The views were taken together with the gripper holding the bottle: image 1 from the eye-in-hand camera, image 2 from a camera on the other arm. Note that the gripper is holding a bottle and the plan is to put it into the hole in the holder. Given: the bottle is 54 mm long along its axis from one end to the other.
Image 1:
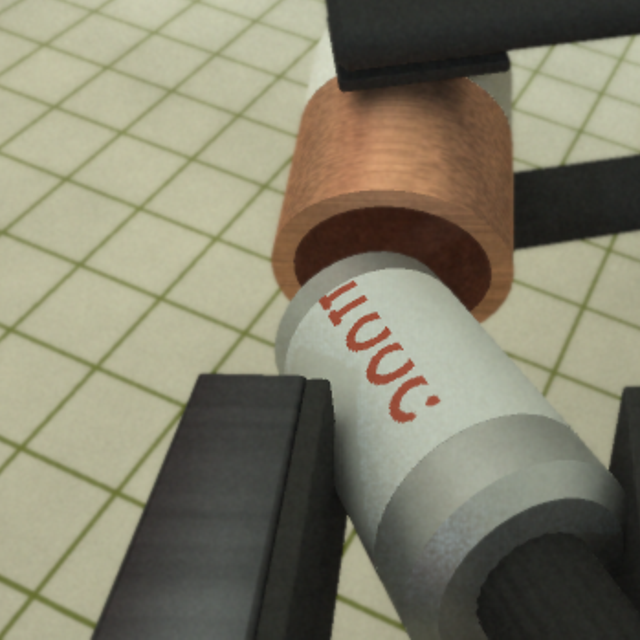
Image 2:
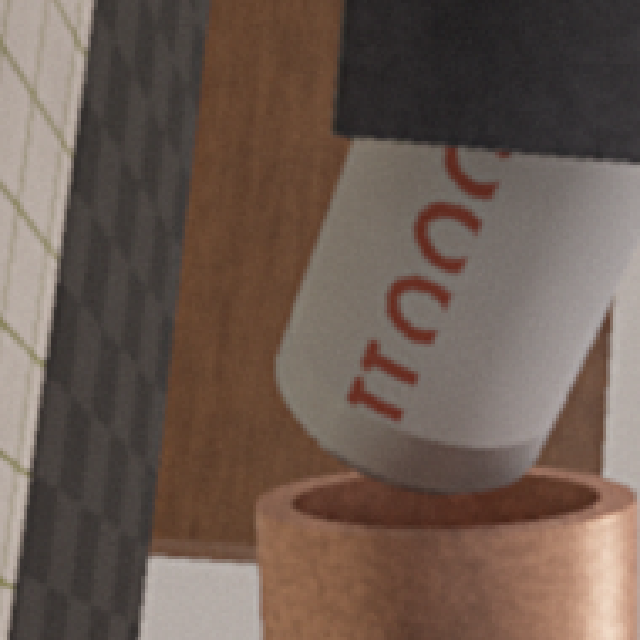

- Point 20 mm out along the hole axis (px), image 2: (439, 224)
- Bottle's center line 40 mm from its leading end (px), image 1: (524, 570)
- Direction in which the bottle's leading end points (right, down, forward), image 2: [-0.32, 0.77, 0.55]
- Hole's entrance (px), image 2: (446, 497)
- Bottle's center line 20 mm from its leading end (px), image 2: (492, 198)

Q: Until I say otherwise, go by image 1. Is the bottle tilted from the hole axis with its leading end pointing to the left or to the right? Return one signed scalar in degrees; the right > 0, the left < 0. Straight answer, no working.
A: -23

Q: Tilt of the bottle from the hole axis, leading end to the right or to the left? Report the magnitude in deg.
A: Left, 23°

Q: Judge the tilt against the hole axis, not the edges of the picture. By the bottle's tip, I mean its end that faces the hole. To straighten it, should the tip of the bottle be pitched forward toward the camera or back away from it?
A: The tip should be pitched forward toward the camera.

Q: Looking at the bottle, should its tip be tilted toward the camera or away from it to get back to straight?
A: toward

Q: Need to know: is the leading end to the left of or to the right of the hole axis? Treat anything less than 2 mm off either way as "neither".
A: Left

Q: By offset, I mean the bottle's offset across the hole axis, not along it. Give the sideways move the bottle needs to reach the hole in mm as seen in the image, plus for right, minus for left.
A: +3.1 mm

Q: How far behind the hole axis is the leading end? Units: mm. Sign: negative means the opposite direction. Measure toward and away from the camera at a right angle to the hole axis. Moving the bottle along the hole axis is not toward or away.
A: 3.6

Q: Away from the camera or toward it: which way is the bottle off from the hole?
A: away
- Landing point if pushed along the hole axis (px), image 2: (402, 489)
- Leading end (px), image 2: (401, 420)
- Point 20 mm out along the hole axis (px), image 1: (377, 427)
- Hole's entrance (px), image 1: (393, 273)
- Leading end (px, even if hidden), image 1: (359, 325)
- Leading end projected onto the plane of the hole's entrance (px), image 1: (364, 289)

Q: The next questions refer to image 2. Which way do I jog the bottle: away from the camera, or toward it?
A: toward

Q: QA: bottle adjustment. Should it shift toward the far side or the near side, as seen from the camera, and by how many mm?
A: Near side, 3.5 mm
